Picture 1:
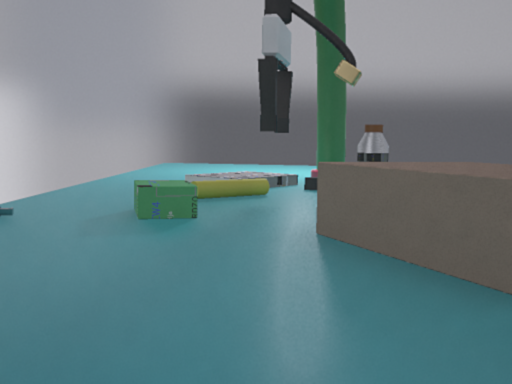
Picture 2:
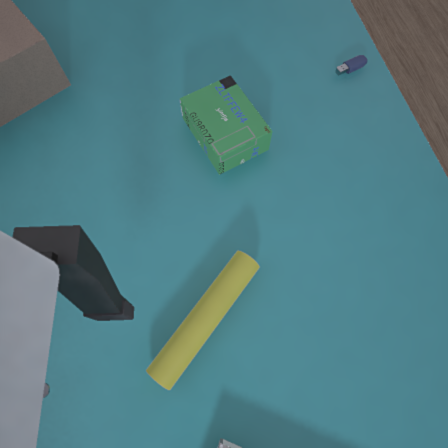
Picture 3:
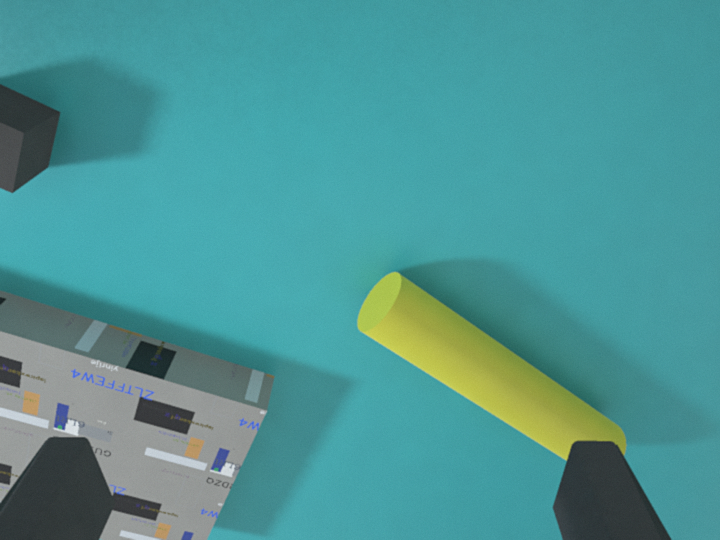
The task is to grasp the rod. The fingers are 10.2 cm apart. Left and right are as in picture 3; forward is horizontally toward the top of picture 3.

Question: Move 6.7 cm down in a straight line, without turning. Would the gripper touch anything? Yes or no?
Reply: No
